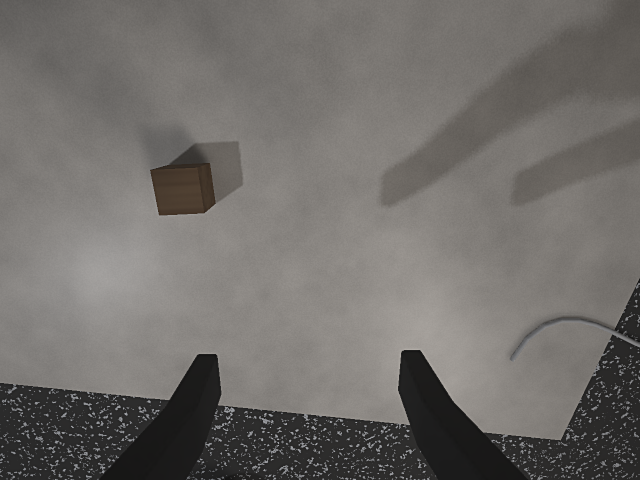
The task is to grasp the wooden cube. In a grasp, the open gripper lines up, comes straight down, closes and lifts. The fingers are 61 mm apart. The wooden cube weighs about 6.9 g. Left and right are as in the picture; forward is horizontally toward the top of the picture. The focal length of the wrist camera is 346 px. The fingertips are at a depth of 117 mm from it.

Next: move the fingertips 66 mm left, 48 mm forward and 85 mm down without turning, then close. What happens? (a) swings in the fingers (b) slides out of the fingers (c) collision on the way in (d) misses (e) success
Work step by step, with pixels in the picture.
Open fingertips: [122, 190] and [240, 190]
Their height above the table: 11 mm
Way in: clear.
The fingers overlap it by 12 mm from their tips.
Width at the pads: 22 mm
Once gripped, the pads press on it head-on.
Weight: about 6.9 g
Center of mass: [185, 188], 1 mm horizontally from the middle of where it's gripped
The pads can hold that.
Answer: e
